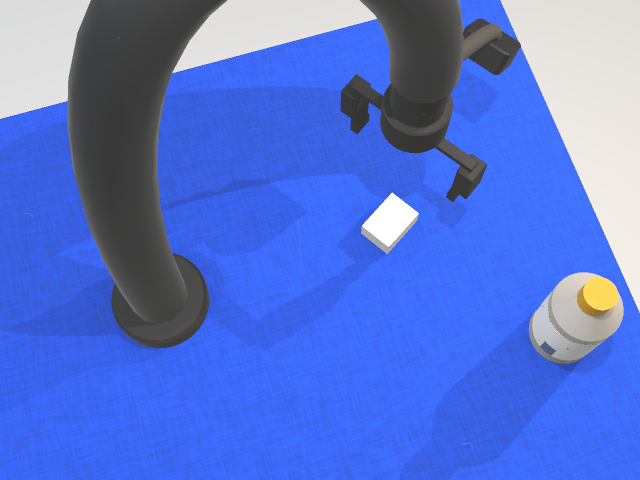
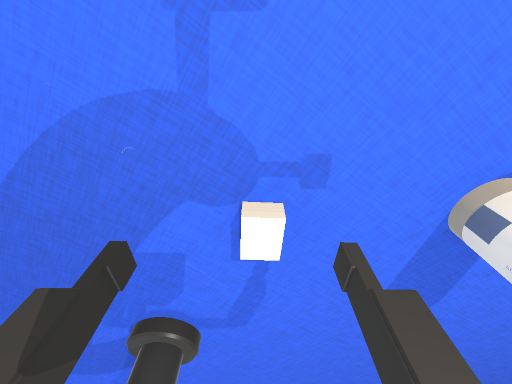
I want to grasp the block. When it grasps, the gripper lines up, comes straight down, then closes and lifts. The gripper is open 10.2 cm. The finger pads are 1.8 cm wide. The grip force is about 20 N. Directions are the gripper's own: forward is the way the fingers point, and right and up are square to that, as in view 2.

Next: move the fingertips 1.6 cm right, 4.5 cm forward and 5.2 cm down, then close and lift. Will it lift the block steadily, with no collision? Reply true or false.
false

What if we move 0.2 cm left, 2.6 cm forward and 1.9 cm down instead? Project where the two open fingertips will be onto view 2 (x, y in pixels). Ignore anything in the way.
(158, 242) and (314, 243)

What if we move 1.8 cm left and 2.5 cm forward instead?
(121, 221) and (292, 222)

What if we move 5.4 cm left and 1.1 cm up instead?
(10, 236) and (226, 237)

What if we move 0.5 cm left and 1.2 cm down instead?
(130, 268) and (322, 269)
